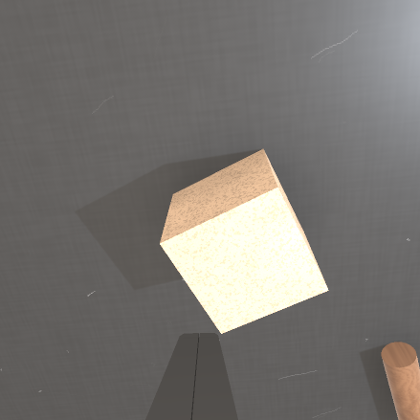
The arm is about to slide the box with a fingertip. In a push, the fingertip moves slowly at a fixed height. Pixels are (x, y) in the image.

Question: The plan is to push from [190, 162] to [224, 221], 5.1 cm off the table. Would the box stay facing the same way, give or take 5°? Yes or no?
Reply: Yes
